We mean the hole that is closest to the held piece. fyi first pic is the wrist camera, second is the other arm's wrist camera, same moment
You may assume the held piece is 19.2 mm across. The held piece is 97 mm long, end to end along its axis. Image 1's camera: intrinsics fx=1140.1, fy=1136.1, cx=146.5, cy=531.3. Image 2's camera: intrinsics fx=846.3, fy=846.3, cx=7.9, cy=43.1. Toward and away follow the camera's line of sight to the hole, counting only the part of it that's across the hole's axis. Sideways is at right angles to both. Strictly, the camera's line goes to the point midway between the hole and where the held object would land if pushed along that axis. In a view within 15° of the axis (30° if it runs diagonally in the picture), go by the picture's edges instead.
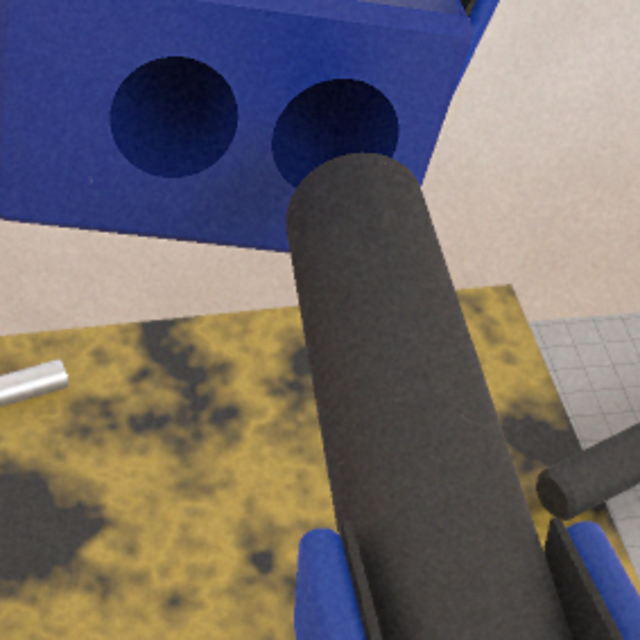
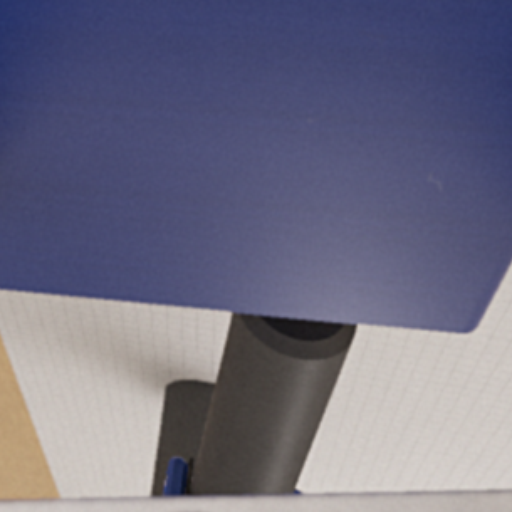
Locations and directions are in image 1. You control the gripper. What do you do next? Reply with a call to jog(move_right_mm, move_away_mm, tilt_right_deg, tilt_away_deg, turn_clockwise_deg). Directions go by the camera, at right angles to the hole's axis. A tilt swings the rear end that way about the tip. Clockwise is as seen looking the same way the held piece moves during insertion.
jog(0.0, 0.1, 0, 0, 0)
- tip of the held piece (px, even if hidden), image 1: (352, 208)
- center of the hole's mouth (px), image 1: (335, 140)
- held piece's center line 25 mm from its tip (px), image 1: (378, 313)
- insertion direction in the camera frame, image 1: [-0.01, -0.73, 0.69]
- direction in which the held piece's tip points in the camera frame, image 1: [-0.01, -0.73, 0.69]
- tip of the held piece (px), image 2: (298, 300)
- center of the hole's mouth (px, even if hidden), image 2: (323, 217)
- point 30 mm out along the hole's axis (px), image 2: (287, 336)
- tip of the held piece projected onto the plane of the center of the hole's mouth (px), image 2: (323, 217)
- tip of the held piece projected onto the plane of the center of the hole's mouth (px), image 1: (335, 139)

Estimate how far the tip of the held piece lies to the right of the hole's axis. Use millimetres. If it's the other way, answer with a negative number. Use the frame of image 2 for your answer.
0.0
